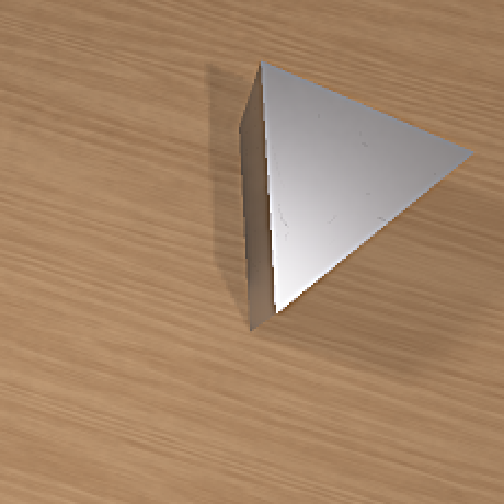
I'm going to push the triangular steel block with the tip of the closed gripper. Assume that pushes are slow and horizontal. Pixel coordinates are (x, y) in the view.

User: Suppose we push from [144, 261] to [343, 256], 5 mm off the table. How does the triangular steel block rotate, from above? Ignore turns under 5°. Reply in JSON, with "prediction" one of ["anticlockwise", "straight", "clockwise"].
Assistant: {"prediction": "anticlockwise"}
